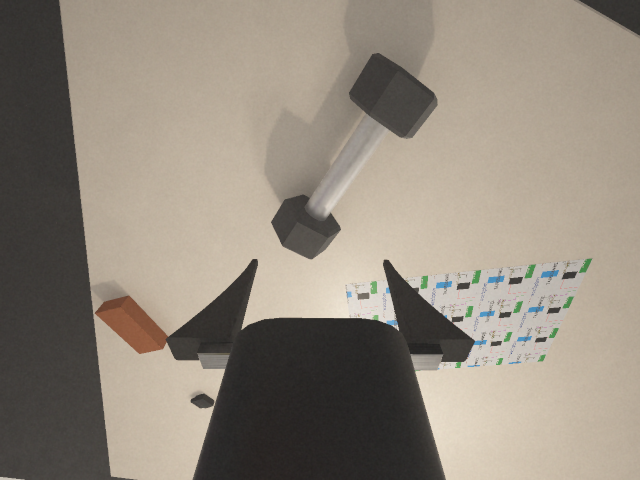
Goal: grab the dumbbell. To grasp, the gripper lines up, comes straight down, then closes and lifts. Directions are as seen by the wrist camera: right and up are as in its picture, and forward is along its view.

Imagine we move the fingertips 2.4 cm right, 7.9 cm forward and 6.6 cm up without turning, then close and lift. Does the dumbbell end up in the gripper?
No.
